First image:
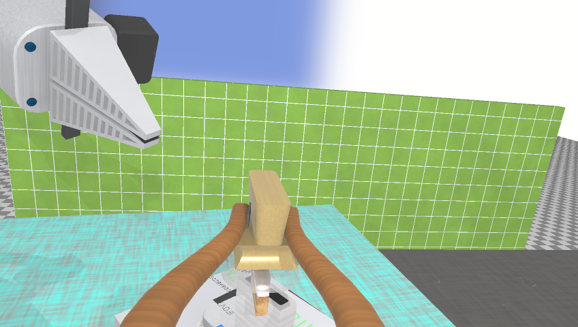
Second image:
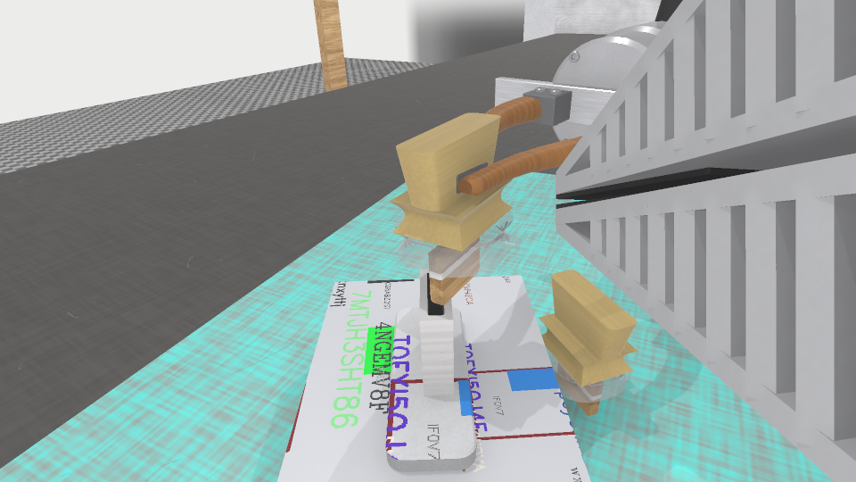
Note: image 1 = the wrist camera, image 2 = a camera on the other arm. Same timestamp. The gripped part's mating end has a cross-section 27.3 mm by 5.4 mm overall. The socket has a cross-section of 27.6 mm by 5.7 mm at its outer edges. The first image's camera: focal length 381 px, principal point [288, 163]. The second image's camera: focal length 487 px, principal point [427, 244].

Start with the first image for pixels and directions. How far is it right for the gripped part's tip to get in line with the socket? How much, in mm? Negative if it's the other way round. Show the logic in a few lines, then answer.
Tip at [258, 298], socket at [266, 289]
Gap along the axis ≈ 0.3 mm
Pushed straight in, it lands at [258, 298]
Its miss has a component of 7.0 px left
Scale that way ≈ 2.05 px/mm
Offset = 7.0 / 2.05 = 3.4 mm
So: 3.4
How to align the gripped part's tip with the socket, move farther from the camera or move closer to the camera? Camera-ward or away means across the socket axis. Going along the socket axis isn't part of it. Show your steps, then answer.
The first image: tip at [258, 298], socket at [266, 289]
The second image: tip at [456, 285], socket at [435, 292]
Let g be the gap along the axis, d the offset away from the first image's camera, and s the offset to the right in the first image
s ≈ -3.4 mm
In the first image it looks -4.2 mm out along the axis: 0.82 g + 0.57 d + 0.01 s = -4.2
In the second image it looks 2.1 mm out along the axis: 0.83 g - 0.41 d + 0.38 s = 2.1
Solving: g = 0.3 mm, d = -7.7 mm
So: Farther
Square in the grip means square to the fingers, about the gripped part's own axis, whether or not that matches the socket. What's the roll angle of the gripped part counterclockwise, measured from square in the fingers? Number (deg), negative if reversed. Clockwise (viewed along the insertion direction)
8
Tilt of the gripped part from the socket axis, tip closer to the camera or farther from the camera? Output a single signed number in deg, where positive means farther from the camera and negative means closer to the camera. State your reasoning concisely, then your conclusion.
If it were straight, the gripped part would be seen about 54° from end-on
It's seen about 54° from end-on
Its top leans 54 - 54 = 0°
So: 0
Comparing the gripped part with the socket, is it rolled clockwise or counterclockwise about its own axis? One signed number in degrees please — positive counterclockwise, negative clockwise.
-34
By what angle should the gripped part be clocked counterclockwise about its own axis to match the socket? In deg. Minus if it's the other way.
34
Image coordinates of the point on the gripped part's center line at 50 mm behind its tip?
[266, 200]
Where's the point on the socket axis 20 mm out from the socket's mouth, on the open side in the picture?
[268, 253]
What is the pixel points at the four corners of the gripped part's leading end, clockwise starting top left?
[250, 282], [260, 282], [266, 315], [255, 316]
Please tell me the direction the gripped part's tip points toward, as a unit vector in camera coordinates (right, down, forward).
[-0.09, 0.96, 0.27]
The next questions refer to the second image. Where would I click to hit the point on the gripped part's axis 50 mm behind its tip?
[452, 152]
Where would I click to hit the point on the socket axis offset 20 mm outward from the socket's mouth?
[433, 243]
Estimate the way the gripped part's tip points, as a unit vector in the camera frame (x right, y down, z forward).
[0.05, 0.88, 0.47]
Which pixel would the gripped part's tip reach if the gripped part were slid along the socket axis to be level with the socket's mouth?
[456, 286]
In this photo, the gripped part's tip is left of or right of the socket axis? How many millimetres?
Right, 7.7 mm
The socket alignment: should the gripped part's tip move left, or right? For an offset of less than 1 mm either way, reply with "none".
Left
